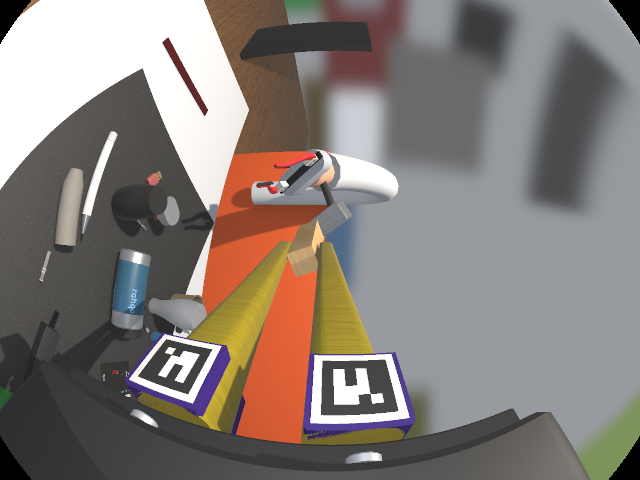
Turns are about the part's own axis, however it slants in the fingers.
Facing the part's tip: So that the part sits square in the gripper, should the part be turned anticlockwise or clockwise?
anticlockwise
